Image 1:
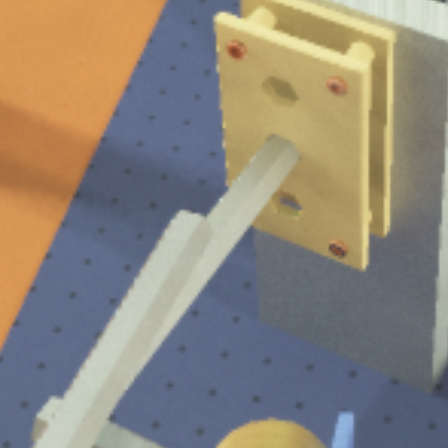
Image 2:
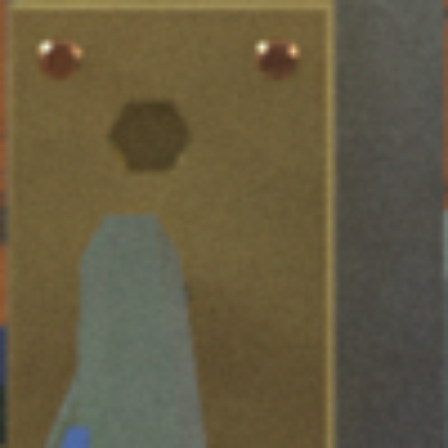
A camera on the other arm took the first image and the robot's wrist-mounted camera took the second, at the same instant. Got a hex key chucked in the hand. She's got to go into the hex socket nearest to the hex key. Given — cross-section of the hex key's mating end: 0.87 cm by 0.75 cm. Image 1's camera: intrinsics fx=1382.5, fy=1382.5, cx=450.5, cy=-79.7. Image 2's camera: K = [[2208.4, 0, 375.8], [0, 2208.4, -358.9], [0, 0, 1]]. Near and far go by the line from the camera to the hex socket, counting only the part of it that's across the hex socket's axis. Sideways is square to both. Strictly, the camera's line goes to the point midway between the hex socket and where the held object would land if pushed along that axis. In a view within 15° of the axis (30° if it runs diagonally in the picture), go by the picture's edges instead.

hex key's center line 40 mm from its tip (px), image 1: [85, 407]
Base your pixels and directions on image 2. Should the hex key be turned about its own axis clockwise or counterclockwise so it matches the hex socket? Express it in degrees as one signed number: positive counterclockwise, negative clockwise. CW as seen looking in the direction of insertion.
0.0
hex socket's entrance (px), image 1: [279, 92]
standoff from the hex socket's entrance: 34.4 mm
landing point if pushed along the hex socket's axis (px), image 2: [167, 164]
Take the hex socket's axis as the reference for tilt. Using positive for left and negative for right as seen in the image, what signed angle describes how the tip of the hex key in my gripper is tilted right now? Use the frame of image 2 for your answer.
7.3°
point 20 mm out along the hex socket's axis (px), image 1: [226, 158]
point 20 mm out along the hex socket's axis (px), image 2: [127, 184]
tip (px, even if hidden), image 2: [130, 255]
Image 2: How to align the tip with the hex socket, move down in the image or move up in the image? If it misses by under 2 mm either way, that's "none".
up
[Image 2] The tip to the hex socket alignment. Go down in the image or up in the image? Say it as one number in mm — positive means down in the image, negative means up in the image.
-2.8
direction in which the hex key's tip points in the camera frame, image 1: [0.30, -0.57, 0.77]
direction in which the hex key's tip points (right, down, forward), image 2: [-0.13, 0.00, 0.99]
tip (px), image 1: [194, 224]
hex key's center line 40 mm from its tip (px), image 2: [139, 412]
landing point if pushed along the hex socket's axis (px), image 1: [288, 105]
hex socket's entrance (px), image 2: [149, 137]
